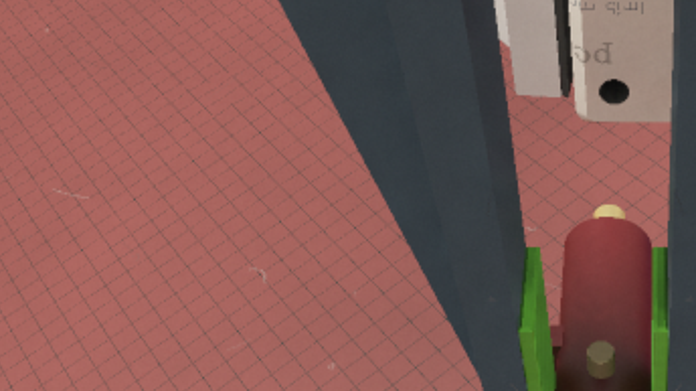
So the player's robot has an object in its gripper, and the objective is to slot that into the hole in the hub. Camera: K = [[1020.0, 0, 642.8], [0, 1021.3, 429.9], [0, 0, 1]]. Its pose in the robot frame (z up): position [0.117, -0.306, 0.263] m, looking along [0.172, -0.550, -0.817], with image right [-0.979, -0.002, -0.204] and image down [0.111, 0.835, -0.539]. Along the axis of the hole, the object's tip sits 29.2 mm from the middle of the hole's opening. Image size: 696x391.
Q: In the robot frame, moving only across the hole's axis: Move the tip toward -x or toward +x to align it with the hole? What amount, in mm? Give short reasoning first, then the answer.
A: Move to the right ≈ 0.2 mm, along [-0.97, 0.00, -0.25]
Move further from the camera ≈ 4.0 mm, along [0.25, 0.00, -0.97]
x: 0.2 × -0.97 + 4.0 × 0.25 = 0.8 mm
So: +x, 0.8 mm
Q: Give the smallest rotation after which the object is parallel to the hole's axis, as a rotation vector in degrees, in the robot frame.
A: [0, 0, 0]
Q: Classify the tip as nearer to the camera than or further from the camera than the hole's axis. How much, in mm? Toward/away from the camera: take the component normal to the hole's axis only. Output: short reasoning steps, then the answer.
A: Tip at (609,215), hole at (614,92)
Gap along the axis ≈ 29.2 mm
Pushed straight in, it lands at (613,68)
Its miss has a component of 23.4 px nearer to the camera
Scale that way ≈ 5.83 px/mm
Offset = 23.4 / 5.83 = 4.0 mm
So: nearer, 4.0 mm
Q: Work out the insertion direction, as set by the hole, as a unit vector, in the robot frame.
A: [0.00, -1.00, -0.01]
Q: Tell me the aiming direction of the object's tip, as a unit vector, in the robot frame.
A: [0.00, -1.00, 0.00]
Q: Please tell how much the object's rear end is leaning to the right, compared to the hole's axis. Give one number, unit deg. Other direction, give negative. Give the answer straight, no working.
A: 0
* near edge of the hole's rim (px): (614,79)
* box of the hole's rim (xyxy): [598, 79, 629, 104]
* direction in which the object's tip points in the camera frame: [0.01, -0.83, 0.55]
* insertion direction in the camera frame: [0.00, -0.83, 0.55]
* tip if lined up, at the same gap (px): (610,238)
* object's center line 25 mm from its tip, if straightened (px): (604,374)
